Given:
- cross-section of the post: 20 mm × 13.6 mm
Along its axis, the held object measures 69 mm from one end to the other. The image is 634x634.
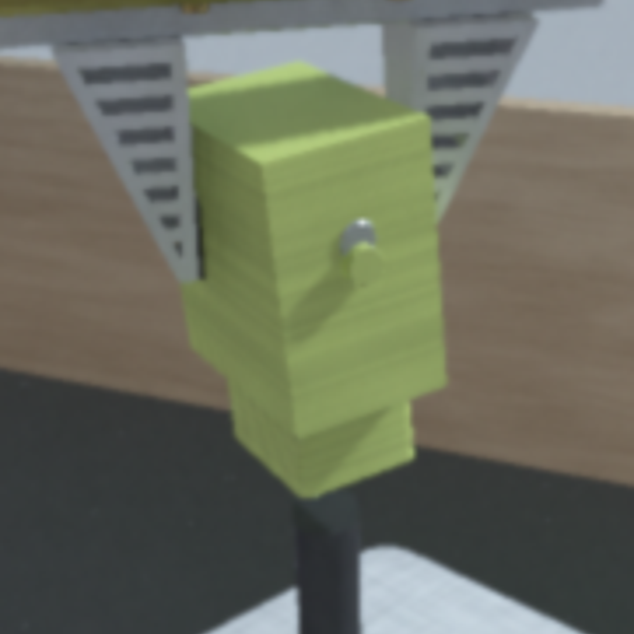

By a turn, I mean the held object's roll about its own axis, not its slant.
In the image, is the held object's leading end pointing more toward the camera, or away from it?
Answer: away

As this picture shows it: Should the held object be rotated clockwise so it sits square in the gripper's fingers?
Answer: yes
